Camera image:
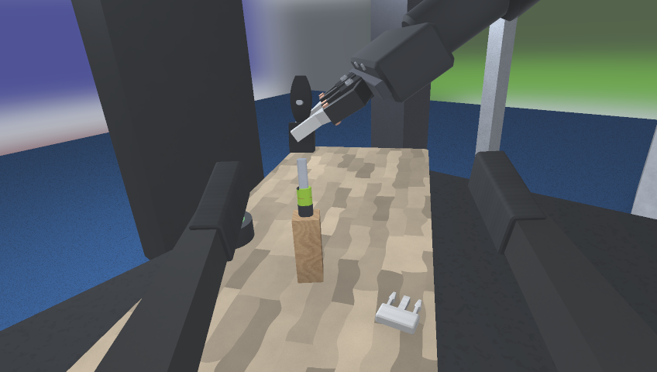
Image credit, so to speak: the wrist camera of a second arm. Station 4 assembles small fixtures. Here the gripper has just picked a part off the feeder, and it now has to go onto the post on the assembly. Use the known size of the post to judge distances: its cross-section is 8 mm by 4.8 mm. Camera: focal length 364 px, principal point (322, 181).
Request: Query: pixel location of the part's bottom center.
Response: (302, 151)

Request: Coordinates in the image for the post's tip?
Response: (301, 159)

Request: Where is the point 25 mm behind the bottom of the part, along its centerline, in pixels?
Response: (301, 119)

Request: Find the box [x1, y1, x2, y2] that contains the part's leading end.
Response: [289, 150, 315, 152]

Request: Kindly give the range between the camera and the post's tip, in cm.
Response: 29.5 cm

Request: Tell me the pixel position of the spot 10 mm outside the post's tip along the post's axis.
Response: (300, 147)

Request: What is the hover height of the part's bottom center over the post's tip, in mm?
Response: 7.8

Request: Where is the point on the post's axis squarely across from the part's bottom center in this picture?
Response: (300, 149)

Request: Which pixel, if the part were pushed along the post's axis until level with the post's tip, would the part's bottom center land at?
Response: (303, 160)

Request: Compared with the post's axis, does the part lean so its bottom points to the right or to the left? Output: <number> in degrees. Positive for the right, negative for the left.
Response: -3

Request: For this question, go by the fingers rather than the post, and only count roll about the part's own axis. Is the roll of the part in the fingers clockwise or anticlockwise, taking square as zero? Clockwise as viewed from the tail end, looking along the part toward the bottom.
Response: Clockwise

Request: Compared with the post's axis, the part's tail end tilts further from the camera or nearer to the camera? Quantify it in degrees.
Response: 11° further

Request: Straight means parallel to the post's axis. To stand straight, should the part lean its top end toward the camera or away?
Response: toward

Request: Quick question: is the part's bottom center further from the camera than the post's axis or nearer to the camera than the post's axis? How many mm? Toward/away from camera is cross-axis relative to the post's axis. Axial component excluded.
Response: Unclear from this view: probably between 13.0 mm nearer and 2.0 mm nearer. I'd look again from closer, or from another side.

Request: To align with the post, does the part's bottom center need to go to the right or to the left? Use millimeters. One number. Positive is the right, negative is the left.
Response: -1.4

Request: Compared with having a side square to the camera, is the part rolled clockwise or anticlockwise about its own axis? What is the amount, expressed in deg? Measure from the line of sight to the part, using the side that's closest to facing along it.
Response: 8° clockwise
